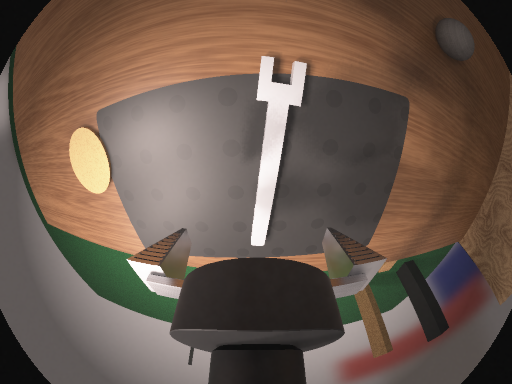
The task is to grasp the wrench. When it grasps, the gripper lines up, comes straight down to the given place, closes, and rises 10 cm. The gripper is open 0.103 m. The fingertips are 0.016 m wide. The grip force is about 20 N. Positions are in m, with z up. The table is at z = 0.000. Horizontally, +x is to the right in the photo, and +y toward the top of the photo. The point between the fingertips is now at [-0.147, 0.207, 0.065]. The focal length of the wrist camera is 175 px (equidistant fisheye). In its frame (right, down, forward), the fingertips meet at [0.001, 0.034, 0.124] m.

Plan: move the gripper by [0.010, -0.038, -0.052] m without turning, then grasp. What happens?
The fingers miss it, and close on air.

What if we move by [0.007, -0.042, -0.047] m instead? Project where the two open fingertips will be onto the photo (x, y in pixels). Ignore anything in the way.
[215, 233] and [308, 233]

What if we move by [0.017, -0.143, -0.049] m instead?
[233, 280] and [301, 278]

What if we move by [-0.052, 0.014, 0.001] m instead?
[129, 218] and [255, 224]

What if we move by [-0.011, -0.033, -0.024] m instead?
[193, 242] and [298, 243]
